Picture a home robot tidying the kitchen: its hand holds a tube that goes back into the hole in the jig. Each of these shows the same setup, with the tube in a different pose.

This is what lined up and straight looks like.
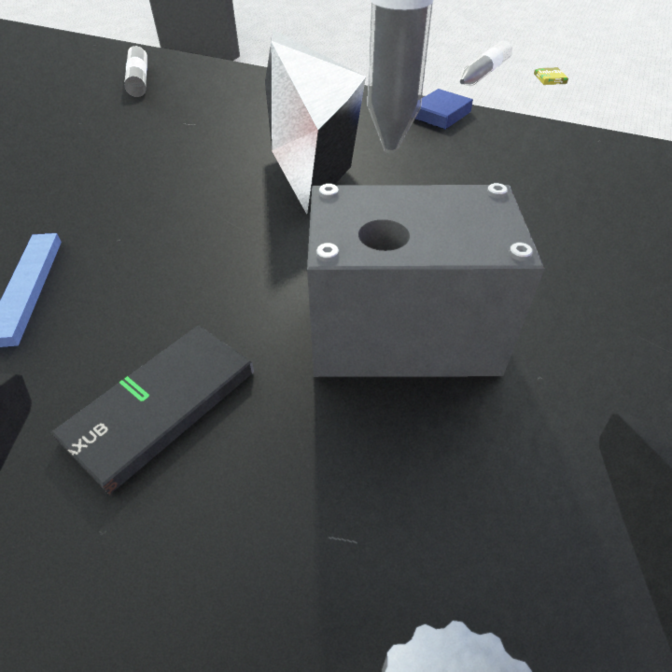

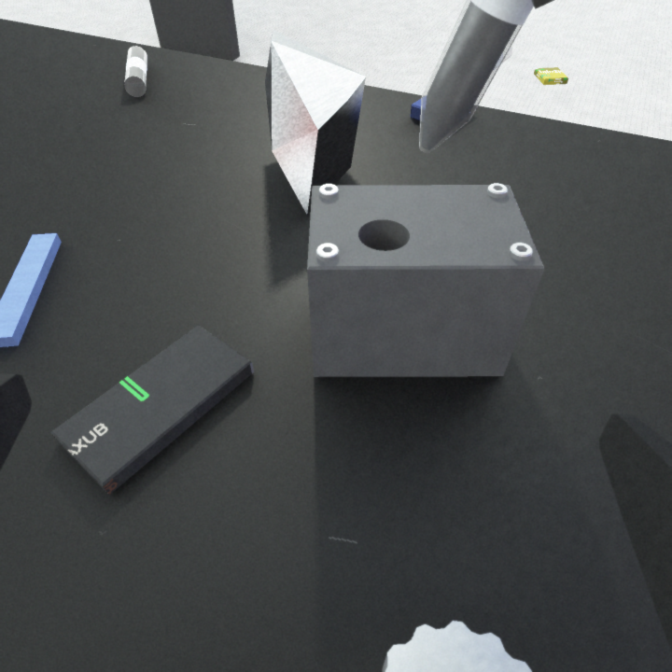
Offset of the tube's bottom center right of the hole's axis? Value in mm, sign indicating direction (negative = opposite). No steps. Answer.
8.4

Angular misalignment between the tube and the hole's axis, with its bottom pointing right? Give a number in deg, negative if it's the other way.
-19

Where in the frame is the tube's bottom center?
(424, 149)

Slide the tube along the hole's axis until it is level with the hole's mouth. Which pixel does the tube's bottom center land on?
(413, 236)

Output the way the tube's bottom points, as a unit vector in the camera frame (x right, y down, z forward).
[-0.32, 0.60, 0.73]

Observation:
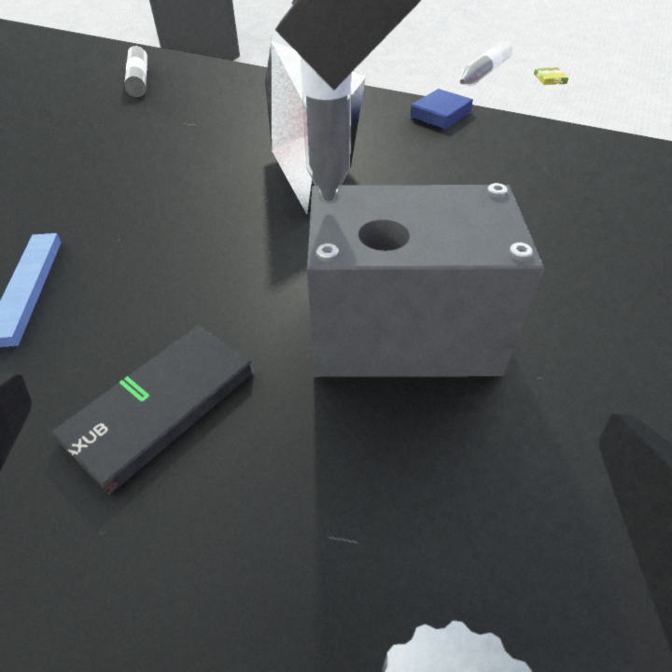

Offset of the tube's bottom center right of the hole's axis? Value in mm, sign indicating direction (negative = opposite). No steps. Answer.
-16.6

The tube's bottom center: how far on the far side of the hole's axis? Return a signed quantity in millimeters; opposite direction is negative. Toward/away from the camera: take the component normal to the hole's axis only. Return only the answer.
12.6

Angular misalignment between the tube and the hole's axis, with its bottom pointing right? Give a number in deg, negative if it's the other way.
0

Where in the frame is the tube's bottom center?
(328, 200)

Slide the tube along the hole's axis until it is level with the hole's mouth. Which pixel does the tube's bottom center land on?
(328, 208)

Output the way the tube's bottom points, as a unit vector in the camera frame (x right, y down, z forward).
[0.01, 0.68, 0.73]

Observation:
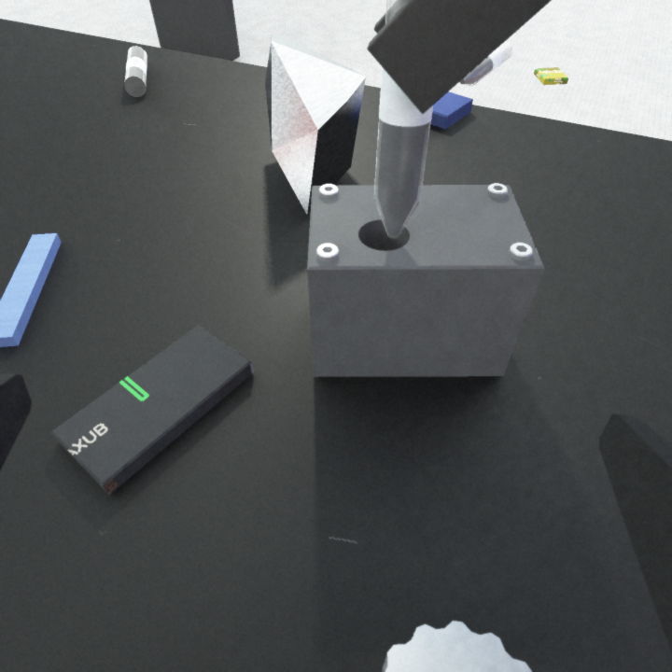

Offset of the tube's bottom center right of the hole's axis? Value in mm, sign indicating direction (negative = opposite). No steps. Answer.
2.7

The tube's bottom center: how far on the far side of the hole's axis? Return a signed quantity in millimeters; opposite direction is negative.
-1.5

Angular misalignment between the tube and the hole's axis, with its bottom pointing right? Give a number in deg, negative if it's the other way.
0

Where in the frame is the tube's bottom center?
(393, 235)

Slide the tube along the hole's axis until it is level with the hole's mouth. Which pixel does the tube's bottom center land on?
(392, 238)

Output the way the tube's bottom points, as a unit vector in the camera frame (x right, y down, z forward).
[-0.01, 0.75, 0.66]

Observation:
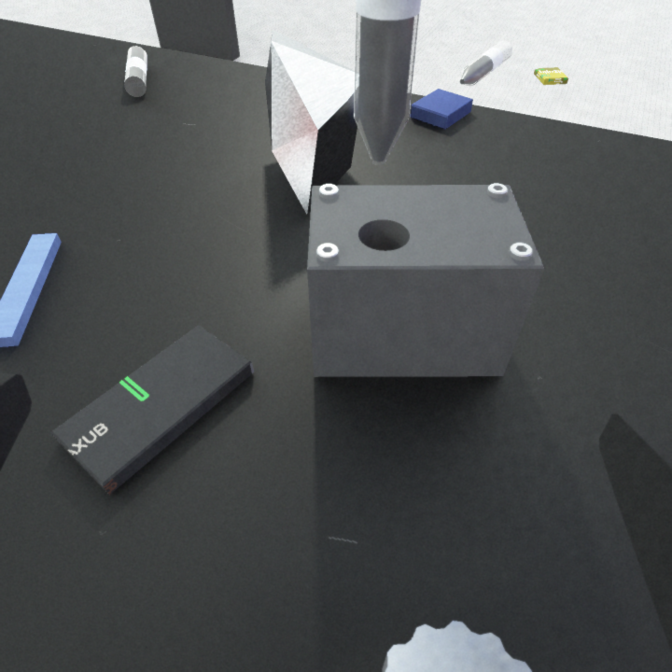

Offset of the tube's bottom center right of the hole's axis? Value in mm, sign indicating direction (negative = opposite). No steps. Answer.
-2.7

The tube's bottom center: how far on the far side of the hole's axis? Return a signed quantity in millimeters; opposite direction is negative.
-5.2

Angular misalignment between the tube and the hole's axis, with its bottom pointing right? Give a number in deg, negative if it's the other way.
0

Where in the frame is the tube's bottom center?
(378, 162)

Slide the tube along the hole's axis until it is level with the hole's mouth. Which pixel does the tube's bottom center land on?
(373, 245)

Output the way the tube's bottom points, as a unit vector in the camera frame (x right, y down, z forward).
[0.01, 0.67, 0.74]

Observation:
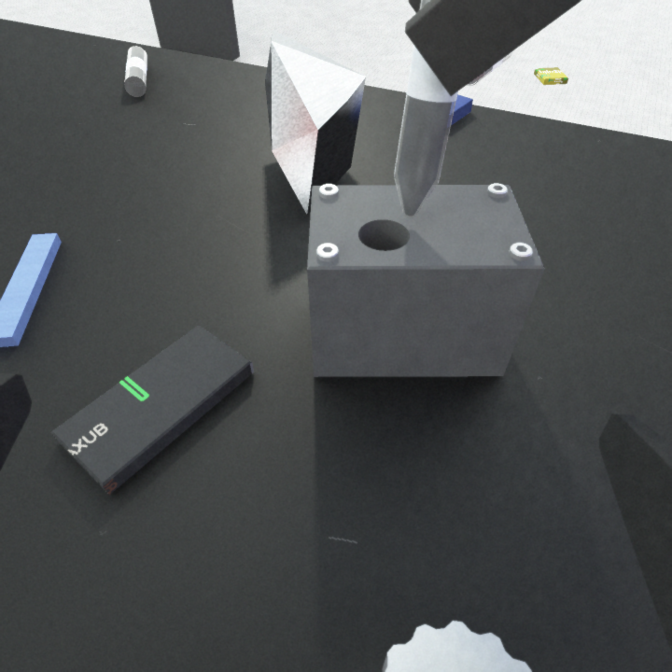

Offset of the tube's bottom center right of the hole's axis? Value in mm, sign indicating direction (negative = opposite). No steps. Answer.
6.7

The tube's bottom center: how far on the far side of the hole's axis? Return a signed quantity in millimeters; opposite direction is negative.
5.9

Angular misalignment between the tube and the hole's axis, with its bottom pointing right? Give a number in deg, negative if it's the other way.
-4

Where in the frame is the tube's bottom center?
(409, 216)

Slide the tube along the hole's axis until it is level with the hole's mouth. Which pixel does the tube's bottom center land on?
(408, 224)

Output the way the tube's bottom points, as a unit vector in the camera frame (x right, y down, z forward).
[-0.09, 0.79, 0.60]

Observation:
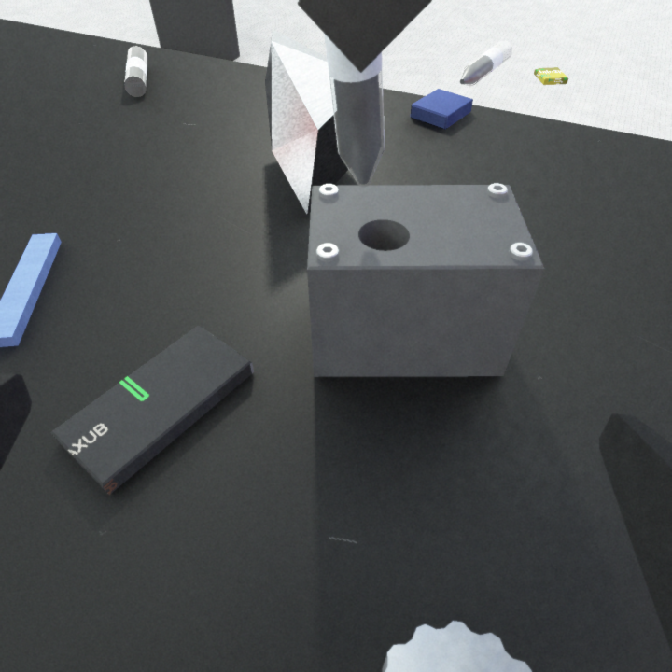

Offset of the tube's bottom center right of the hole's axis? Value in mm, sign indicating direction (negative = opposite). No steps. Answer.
-6.5

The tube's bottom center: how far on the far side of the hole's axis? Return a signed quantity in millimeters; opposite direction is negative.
9.2

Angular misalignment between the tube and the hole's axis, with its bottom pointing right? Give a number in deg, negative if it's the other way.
5

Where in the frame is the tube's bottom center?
(364, 183)

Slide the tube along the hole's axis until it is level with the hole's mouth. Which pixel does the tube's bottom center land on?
(362, 215)

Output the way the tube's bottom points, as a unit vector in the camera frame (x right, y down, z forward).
[0.11, 0.59, 0.80]

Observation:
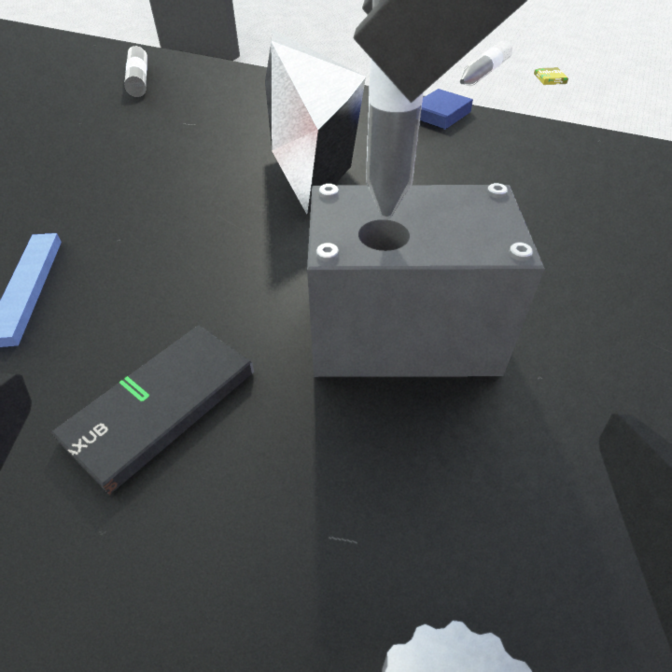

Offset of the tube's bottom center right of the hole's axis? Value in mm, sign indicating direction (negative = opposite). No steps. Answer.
0.2

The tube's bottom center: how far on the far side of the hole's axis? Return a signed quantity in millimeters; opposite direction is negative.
2.7

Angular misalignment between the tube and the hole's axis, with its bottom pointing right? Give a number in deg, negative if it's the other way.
0

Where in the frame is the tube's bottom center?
(386, 216)

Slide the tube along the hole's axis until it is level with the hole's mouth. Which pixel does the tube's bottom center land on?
(385, 229)

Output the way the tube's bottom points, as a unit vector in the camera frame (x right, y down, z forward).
[0.01, 0.67, 0.74]
